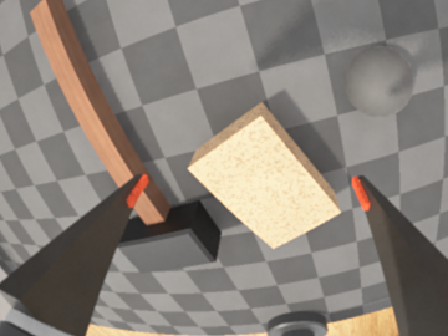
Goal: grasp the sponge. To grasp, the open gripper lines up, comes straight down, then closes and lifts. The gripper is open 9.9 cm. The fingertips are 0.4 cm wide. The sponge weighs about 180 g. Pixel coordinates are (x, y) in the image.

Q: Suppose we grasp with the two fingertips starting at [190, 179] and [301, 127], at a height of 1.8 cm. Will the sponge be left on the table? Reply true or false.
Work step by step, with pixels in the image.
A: Way in: clear.
The fingers overlap it by 1.2 cm from their tips.
Width at the pads: 7.0 cm
Once gripped, the pads press on it about 10° from head-on.
Weight: about 180 g
Center of mass: [268, 182], 3.3 cm horizontally from the middle of where it's gripped
The pads can hold that.
Answer: false
